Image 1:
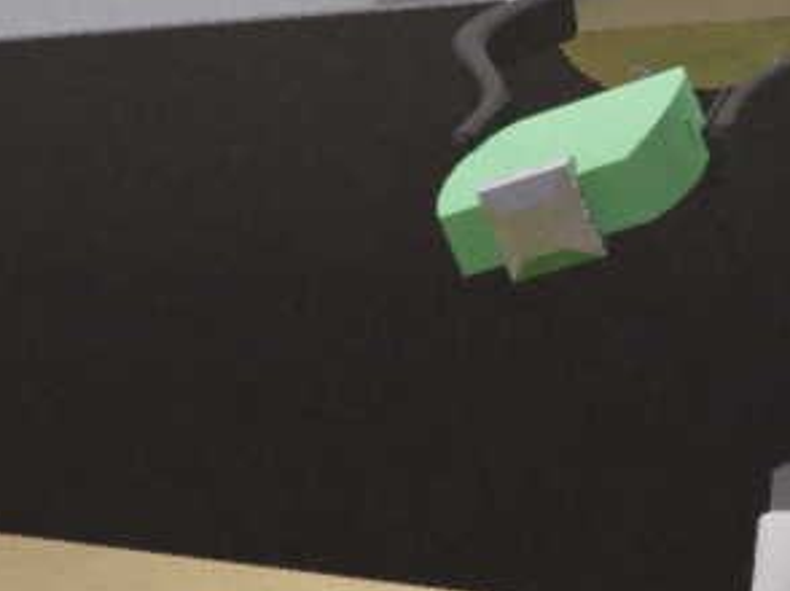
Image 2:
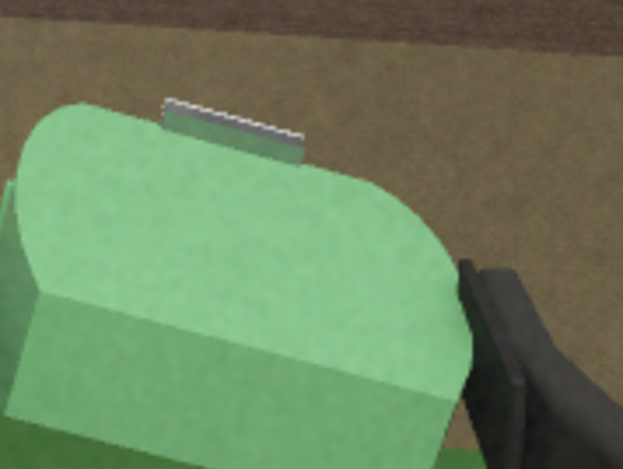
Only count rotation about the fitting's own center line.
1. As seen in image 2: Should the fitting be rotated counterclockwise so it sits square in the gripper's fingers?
yes

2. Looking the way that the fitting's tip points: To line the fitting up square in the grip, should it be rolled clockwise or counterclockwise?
counterclockwise

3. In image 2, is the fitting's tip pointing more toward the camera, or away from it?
away

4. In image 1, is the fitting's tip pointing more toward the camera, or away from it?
toward
